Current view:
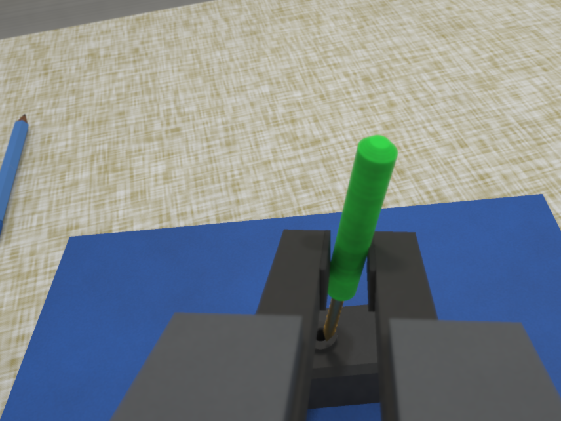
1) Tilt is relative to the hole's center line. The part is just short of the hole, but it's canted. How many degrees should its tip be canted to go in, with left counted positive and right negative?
-12°
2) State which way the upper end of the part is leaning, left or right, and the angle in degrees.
Right, 12 degrees
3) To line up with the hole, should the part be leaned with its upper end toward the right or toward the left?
Its upper end should be leaned toward the left.
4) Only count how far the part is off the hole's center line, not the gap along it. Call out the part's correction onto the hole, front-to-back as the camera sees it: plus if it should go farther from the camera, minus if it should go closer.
+3 mm
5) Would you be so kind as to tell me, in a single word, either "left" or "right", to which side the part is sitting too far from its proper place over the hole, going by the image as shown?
right
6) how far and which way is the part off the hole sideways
1 mm right
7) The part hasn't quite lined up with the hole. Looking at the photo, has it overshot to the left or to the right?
It has overshot to the right.
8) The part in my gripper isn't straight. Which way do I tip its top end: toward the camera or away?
Away from the camera.
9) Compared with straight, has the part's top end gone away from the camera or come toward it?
Toward
